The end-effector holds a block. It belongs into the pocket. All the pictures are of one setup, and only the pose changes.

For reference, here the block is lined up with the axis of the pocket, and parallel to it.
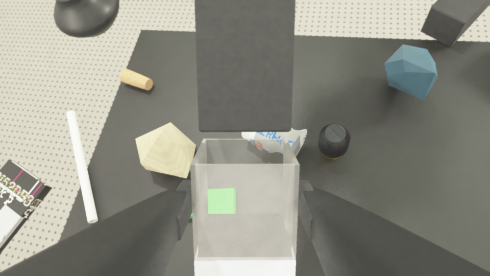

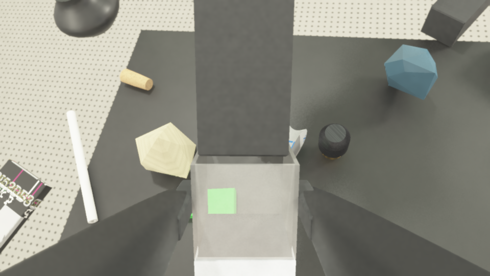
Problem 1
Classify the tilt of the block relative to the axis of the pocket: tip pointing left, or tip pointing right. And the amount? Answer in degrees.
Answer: 0°

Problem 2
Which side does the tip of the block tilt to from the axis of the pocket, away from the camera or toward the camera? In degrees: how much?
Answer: 0°

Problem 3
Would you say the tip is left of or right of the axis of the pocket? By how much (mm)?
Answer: Left, 0.6 mm

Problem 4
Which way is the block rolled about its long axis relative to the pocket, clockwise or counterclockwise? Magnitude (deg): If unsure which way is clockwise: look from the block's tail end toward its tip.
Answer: 0°

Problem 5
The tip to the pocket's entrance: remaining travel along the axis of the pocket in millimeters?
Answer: 1.9 mm
